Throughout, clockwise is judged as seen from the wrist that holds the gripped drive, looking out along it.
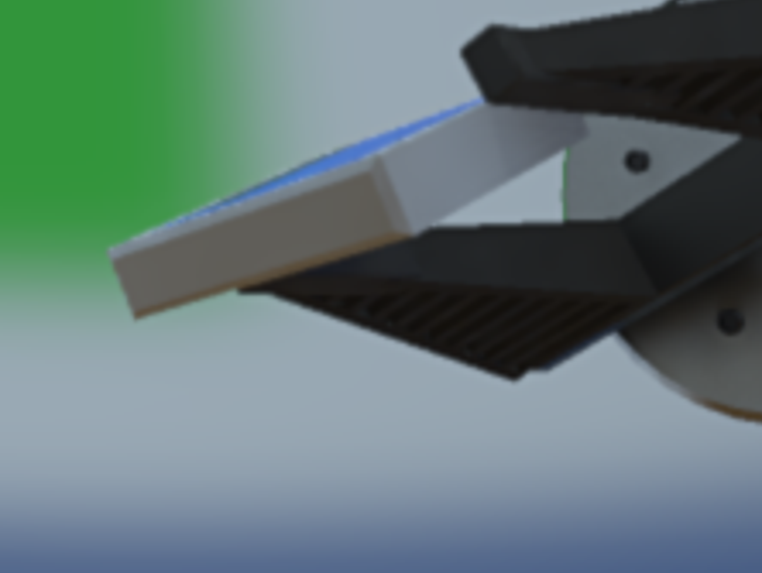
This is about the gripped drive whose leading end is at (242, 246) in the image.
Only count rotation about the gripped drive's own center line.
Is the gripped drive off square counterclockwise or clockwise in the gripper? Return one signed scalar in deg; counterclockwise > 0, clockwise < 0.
+16.2
